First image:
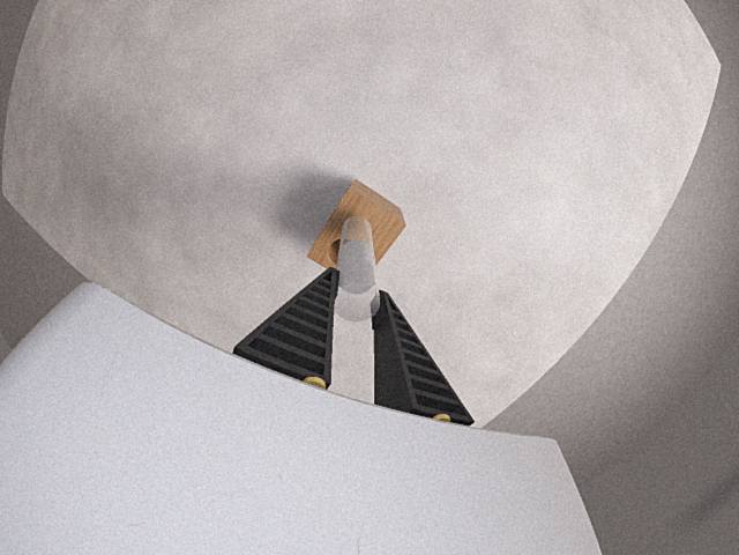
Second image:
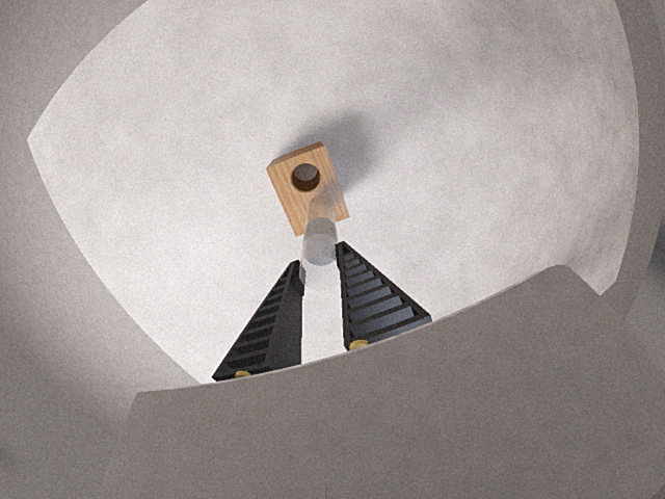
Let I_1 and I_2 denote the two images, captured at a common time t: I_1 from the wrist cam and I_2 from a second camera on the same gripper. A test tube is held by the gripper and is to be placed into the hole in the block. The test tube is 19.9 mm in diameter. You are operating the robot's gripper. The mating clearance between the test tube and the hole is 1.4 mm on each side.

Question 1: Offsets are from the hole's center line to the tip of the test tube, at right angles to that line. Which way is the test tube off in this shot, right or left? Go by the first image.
It's off to the right.
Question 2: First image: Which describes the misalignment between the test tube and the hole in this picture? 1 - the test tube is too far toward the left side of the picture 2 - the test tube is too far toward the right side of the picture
2
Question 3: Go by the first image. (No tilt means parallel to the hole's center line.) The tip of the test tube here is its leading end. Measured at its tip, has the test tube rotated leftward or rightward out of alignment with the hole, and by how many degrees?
Leftward, 4°
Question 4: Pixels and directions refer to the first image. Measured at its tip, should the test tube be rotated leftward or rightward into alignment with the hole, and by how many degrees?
Rightward, 4°
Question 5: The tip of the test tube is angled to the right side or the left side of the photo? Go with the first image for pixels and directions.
It is angled to the left side.
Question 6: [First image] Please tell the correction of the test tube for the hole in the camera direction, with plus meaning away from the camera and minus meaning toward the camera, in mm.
+24 mm
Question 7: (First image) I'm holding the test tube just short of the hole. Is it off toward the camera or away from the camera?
It's off toward the camera.
